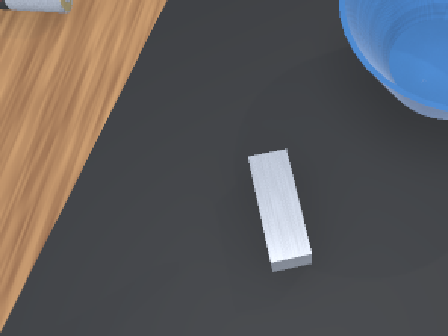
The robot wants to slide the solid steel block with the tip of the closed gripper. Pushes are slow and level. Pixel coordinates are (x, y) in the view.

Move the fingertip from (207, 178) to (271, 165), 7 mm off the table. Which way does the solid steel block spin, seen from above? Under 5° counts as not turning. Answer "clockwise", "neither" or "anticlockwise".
clockwise
